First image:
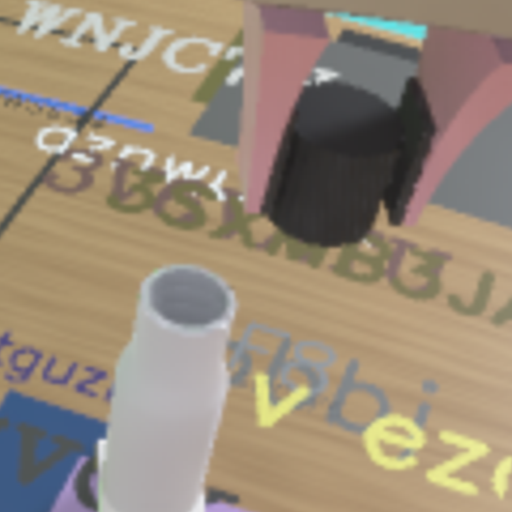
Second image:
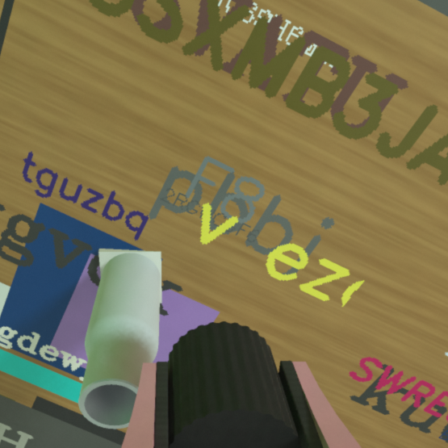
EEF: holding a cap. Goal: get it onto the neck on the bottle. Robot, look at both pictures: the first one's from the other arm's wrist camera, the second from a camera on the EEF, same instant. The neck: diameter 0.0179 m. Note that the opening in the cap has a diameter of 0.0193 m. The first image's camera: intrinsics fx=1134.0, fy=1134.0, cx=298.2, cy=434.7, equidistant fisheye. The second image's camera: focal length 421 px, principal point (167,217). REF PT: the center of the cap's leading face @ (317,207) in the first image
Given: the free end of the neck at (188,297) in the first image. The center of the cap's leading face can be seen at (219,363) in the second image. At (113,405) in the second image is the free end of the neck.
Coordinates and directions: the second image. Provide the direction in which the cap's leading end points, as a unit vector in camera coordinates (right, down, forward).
[0.00, -0.42, 0.91]
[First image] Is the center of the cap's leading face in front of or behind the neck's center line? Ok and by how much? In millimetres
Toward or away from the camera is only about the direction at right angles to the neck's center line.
Behind, 26.5 mm
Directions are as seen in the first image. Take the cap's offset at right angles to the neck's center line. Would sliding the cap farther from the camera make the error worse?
Yes
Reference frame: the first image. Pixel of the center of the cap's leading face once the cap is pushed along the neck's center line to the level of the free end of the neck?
(310,231)
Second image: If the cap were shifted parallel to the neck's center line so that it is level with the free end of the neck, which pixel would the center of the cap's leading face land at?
(216,342)
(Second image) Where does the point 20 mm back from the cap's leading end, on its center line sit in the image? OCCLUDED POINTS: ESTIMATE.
(232,445)
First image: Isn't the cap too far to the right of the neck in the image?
Yes
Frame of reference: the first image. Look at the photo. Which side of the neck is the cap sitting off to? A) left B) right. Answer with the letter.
B
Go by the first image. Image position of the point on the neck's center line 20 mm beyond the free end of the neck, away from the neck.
(205,216)
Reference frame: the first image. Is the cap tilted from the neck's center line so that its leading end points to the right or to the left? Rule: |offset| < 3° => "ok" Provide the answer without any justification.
ok
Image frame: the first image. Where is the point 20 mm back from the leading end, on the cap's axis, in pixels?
(342,127)
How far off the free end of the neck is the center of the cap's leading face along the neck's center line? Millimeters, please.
6.6 mm
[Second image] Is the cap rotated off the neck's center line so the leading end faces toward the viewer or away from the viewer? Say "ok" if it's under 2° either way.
ok
